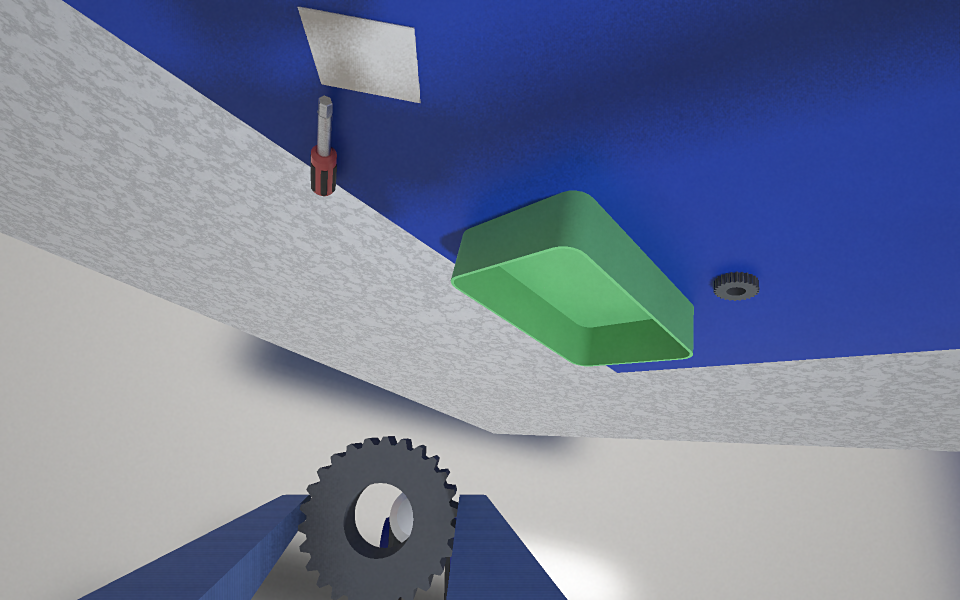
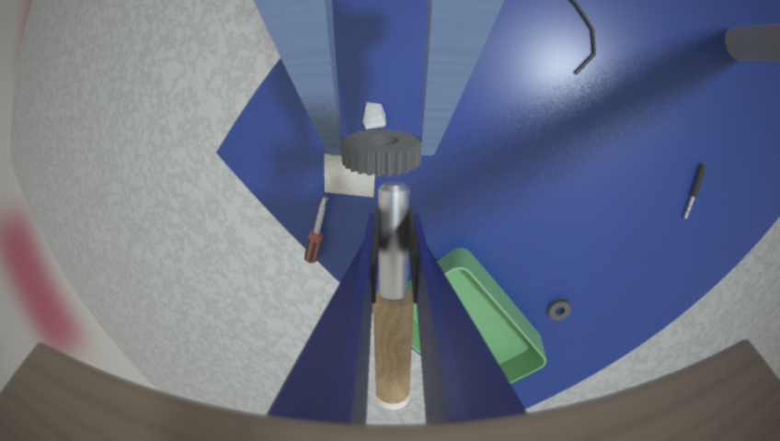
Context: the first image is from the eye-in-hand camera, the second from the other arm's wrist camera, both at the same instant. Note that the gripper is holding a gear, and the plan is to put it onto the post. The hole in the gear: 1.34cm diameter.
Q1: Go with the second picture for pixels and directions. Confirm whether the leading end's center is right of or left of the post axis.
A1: left
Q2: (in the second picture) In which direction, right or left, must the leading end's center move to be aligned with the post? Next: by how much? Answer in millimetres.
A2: right, 5.0 mm
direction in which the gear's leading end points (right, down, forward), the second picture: [-0.01, 0.85, 0.53]
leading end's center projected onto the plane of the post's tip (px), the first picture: [393, 516]
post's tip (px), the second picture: [393, 183]
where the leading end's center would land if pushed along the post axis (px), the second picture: [381, 183]
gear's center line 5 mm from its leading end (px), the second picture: [381, 148]
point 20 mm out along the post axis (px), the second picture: [394, 133]
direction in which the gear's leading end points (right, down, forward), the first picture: [-0.01, 0.27, 0.96]
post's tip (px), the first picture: [415, 515]
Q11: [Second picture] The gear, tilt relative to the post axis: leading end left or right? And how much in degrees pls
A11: 0°
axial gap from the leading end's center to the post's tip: 9.4 mm
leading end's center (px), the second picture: [381, 160]
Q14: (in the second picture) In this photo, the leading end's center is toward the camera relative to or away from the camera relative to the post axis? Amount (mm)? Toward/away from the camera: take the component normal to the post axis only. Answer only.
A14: toward, 0.2 mm
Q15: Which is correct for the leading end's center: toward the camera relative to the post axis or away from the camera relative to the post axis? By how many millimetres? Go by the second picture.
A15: toward, 0.2 mm
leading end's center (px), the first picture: [386, 512]
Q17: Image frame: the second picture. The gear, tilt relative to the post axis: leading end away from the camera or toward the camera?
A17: away
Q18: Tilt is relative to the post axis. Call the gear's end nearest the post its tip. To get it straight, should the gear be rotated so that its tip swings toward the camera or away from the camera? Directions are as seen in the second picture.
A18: Toward the camera
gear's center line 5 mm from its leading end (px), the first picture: [382, 516]
